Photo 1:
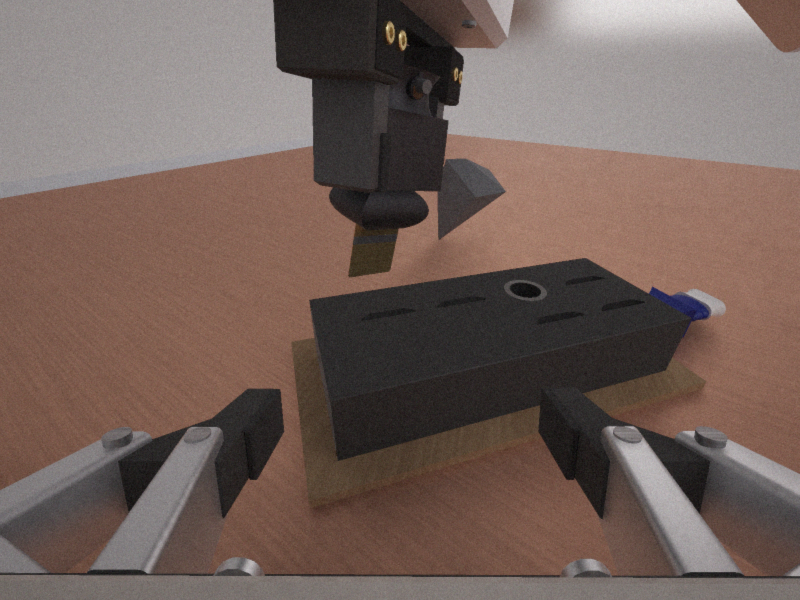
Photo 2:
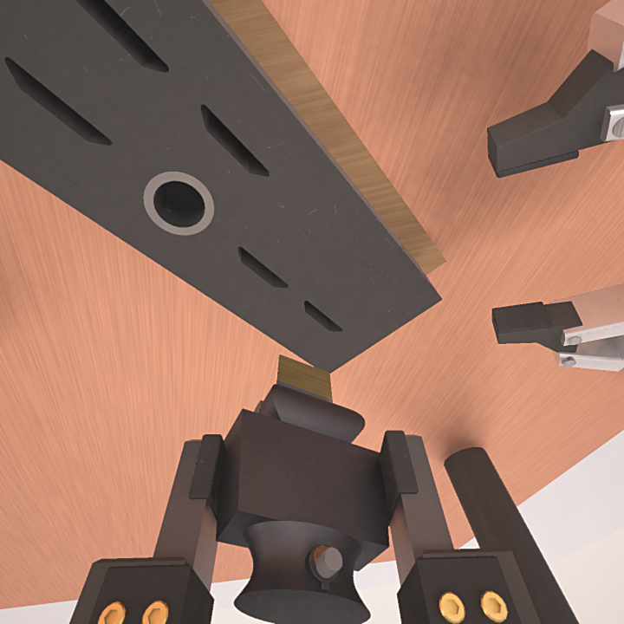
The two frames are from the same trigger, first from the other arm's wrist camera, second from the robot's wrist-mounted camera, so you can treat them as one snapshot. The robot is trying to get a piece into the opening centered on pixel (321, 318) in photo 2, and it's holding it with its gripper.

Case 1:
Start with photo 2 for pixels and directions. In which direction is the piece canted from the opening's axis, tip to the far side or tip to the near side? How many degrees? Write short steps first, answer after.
If it were straight, the piece would be seen about 50° from end-on
It's seen about 41° from end-on
Its tail end leans 50 - 41 = 9° to the near side, so its tip points to the far side
So: far side, 9°
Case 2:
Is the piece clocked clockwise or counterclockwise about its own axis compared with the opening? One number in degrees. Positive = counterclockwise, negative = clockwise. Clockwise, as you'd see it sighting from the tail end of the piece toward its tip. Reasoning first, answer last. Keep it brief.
Across its tip, its midline runs from [280, 357] to [326, 374]
Matched to the opening, that would run from [285, 351] to [320, 380]
So it's rolled about 22° counterclockwise
So: 22
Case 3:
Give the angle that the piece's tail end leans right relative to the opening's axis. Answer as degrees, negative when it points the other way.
-6
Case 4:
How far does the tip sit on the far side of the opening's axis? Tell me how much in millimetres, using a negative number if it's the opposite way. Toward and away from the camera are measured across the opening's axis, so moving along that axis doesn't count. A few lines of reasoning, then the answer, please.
Photo 2: tip at [303, 366], opening at [321, 318]
Photo 1: tip at [368, 273], opening at [388, 313]
Let g be the gap along the axis, d the offset away from photo 2's camera, and s the offset to the right in photo 2
s ≈ -11.2 mm
In photo 2 it looks 16.4 mm out along the axis: 0.68 g + 0.73 d + 0.04 s = 16.4
In photo 1 it looks -8.5 mm across the axis (right is positive): -0.96 d - 0.28 s = -8.5
Solving: g = 11.8 mm, d = 12.1 mm
So: 12.1
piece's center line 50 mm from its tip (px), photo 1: [388, 153]
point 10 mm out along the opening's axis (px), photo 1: [387, 292]
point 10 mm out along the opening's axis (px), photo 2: [326, 336]
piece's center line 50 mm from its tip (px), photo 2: [304, 485]
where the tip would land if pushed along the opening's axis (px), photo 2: [299, 344]
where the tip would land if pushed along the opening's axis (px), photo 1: [369, 296]
